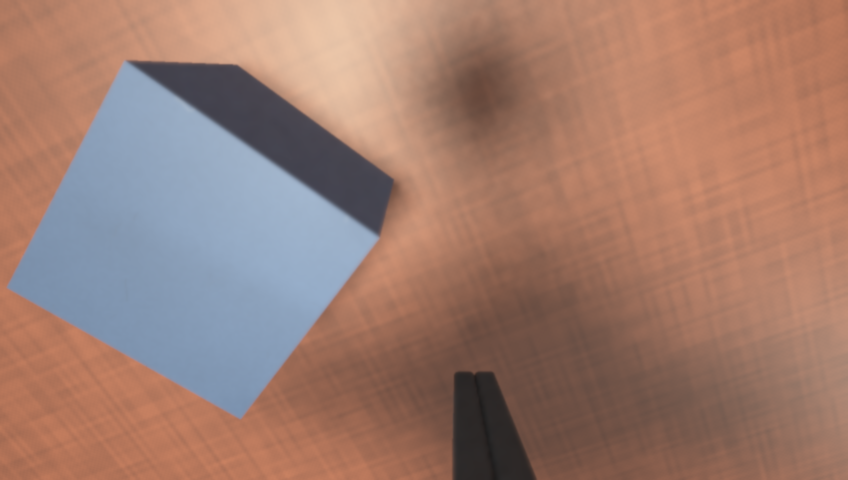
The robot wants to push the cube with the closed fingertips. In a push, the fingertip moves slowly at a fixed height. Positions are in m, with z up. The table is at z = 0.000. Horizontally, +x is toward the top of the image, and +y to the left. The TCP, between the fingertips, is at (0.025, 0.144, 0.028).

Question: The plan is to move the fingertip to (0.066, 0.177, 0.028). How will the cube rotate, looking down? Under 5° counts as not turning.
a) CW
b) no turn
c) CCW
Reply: c

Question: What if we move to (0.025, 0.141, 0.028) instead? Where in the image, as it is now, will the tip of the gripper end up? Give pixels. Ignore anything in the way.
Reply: (484, 398)
